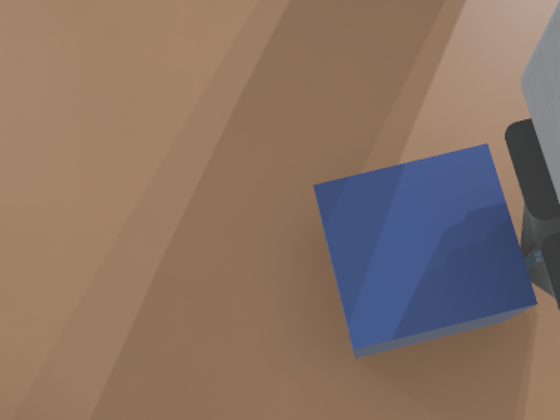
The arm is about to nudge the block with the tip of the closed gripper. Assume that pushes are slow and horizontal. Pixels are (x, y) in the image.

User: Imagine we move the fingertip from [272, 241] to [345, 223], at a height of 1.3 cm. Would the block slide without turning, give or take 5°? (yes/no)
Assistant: no
